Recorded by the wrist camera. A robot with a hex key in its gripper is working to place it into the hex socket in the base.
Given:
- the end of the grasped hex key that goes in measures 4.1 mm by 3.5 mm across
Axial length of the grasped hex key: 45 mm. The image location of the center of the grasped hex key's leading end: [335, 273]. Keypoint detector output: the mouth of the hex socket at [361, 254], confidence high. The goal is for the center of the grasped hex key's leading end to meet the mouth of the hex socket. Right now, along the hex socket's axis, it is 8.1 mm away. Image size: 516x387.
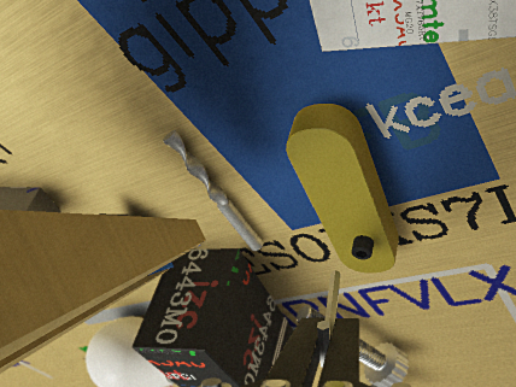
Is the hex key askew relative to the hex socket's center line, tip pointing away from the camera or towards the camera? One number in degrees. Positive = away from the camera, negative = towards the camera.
+18
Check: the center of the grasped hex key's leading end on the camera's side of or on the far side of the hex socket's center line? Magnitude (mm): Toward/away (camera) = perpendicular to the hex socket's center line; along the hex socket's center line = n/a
4.3 mm to the far side
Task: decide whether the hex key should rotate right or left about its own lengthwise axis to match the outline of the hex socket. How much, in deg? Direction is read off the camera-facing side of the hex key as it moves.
Hard to tell from this view: probably between 21° left and 24° right. A closer look or another angle would help.
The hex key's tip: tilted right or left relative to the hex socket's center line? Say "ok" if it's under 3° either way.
left
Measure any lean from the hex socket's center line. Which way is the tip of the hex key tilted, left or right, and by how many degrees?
Left, 4 degrees
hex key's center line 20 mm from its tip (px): [331, 310]
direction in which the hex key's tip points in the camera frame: [0.06, -0.64, 0.76]
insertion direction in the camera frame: [0.17, -0.83, 0.52]
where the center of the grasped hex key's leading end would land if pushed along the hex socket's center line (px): [339, 256]
